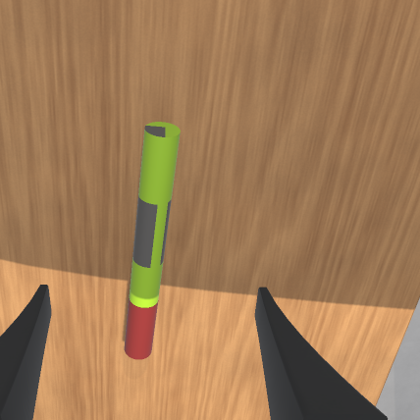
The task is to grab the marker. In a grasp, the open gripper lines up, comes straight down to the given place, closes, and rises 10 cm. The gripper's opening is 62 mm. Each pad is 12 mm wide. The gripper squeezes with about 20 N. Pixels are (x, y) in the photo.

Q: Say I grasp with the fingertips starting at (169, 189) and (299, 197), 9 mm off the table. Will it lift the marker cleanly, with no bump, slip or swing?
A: No.
